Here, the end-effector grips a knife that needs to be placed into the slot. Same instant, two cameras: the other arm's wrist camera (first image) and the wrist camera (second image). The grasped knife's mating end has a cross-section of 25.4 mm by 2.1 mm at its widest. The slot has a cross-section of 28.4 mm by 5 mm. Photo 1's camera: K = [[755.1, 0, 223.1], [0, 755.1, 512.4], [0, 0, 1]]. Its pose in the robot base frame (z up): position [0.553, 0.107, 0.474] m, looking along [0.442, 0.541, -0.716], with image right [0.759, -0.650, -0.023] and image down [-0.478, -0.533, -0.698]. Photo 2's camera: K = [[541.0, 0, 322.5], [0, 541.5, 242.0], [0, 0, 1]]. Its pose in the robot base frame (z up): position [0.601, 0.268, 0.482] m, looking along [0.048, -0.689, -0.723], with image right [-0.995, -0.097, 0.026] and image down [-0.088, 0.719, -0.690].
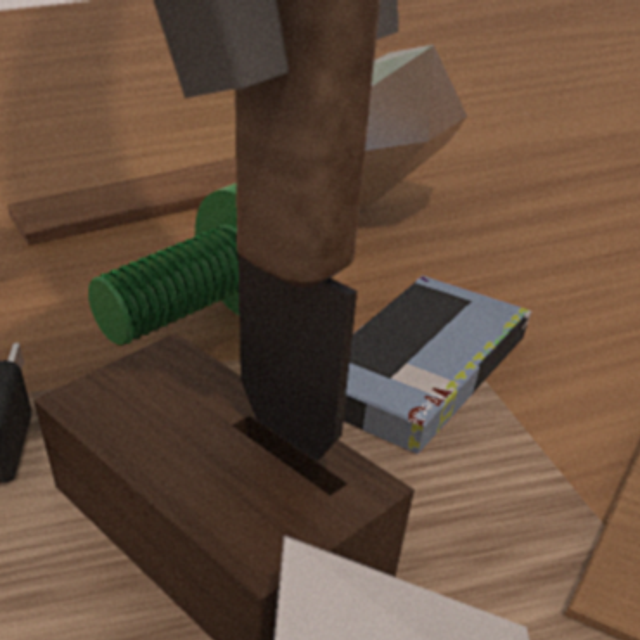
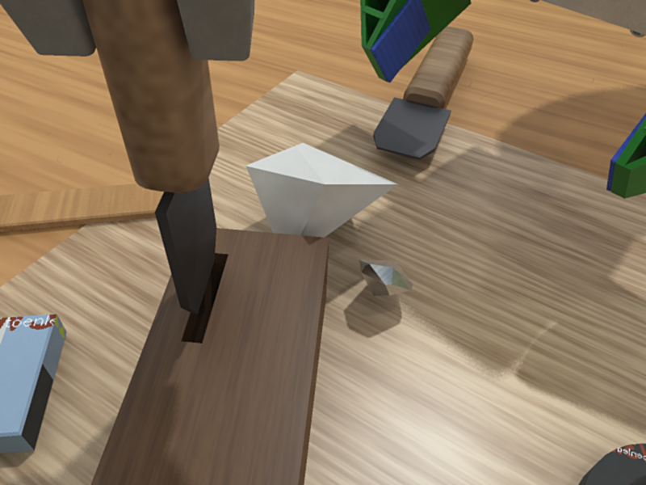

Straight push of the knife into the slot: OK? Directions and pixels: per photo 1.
Yes. It's lined up and straight, so slide it straight in.
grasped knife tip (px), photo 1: [287, 438]
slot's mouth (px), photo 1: [287, 453]
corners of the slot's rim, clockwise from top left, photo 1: [231, 425], [249, 415], [348, 484], [330, 496]
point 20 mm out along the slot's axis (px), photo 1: [291, 370]
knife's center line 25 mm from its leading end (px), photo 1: [292, 327]
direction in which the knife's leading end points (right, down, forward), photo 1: [0.03, 0.70, 0.71]
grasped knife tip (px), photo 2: [204, 285]
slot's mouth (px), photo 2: [206, 294]
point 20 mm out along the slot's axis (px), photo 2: [194, 239]
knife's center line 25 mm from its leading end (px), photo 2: [188, 211]
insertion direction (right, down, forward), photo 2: [-0.03, 0.69, 0.72]
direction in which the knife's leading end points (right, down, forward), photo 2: [-0.03, 0.69, 0.73]
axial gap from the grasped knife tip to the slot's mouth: 4 mm
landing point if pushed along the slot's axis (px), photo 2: [206, 295]
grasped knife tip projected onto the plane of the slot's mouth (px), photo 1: [286, 453]
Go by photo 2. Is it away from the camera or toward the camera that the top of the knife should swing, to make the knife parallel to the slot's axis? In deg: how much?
0 degrees
